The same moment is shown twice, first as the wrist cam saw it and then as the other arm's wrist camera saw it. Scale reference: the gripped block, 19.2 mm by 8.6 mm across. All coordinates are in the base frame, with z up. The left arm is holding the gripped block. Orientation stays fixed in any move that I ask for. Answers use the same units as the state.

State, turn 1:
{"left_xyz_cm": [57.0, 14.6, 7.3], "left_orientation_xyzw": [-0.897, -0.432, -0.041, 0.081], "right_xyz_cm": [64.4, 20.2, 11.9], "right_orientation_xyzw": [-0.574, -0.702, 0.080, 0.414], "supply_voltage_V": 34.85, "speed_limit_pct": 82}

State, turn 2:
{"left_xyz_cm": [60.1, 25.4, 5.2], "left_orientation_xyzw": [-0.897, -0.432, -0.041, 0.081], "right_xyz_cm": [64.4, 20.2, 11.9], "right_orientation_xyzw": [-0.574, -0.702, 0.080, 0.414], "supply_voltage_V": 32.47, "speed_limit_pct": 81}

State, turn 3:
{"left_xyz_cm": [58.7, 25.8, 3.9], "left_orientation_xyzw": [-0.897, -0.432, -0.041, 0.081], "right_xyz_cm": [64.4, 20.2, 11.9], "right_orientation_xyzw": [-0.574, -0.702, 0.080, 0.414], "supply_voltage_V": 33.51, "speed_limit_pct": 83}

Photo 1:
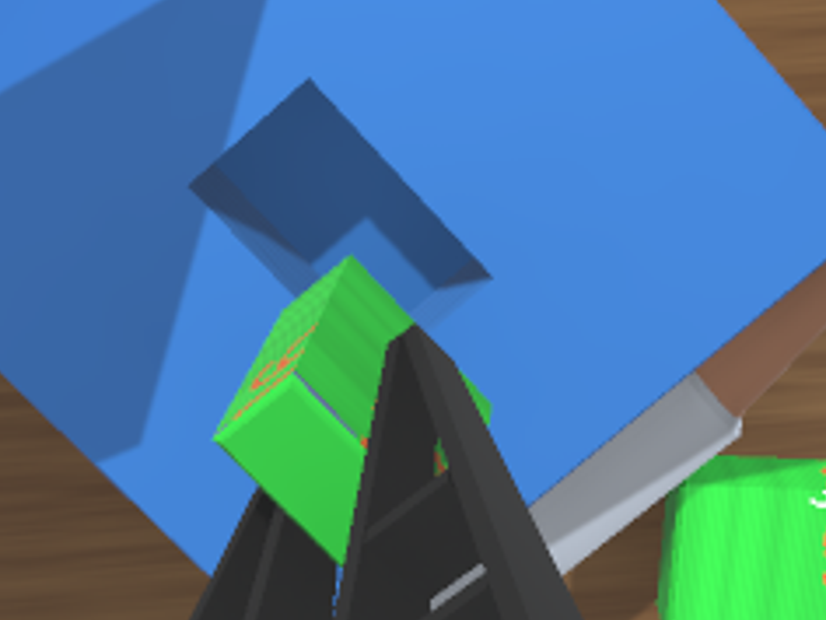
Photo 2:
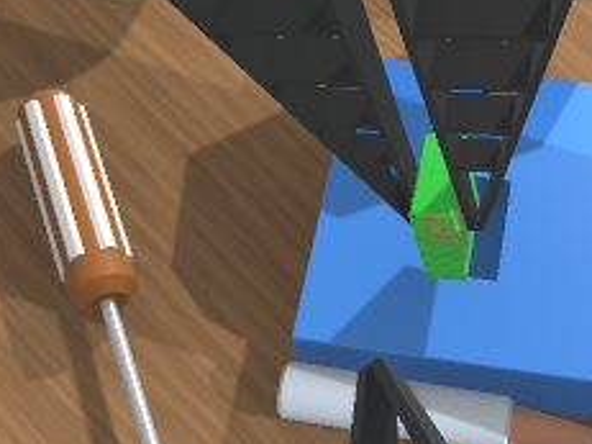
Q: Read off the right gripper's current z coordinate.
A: 11.9 cm
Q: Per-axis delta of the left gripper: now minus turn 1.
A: [1.7, 11.2, -3.4]
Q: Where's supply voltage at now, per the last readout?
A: 33.51 V
